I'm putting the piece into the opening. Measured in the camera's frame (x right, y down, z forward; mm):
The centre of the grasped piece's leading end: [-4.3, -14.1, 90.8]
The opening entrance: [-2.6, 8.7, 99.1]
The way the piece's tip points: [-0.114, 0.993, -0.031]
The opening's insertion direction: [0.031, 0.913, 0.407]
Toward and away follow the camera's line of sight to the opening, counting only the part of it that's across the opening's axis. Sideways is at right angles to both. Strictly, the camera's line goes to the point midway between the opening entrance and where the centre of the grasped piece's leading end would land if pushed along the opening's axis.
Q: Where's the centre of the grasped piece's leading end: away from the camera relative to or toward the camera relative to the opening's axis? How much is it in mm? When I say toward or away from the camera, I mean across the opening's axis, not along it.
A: 2 mm away
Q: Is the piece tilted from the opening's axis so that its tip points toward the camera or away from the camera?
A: Toward
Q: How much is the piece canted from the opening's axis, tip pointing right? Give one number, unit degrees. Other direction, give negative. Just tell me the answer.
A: -9.5
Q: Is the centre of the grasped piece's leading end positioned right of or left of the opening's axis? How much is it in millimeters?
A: 1 mm left
